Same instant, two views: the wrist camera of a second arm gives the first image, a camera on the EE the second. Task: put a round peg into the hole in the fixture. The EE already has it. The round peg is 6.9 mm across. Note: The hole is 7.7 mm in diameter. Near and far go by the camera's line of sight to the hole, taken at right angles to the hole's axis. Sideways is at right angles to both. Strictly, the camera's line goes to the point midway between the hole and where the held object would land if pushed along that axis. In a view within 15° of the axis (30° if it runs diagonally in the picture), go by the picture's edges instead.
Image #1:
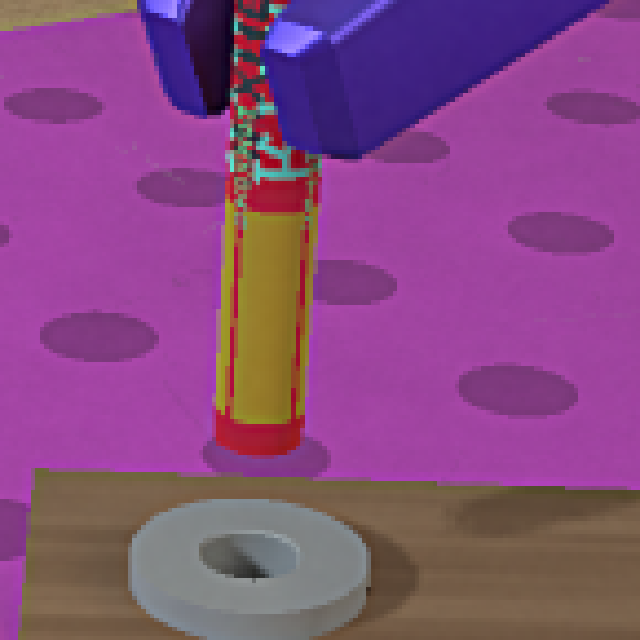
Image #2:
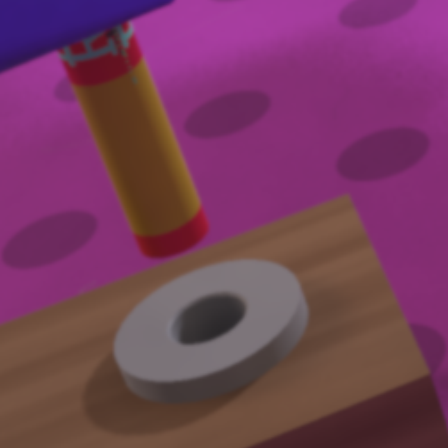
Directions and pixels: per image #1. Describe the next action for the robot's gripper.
It's lined up and straight, so guide it straight in.
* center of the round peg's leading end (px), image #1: [257, 436]
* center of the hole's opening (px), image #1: [250, 553]
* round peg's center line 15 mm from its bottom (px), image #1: [269, 252]
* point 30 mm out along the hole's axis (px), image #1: [270, 190]
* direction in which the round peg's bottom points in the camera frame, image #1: [-0.06, 0.83, 0.56]
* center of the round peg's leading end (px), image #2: [174, 237]
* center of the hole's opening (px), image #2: [207, 317]
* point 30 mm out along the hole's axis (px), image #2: [105, 60]
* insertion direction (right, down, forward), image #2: [0.21, 0.87, 0.44]
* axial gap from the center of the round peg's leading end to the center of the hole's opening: 10.1 mm
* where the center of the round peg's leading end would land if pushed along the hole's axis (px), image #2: [207, 319]
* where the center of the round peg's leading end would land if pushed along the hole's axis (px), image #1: [251, 552]
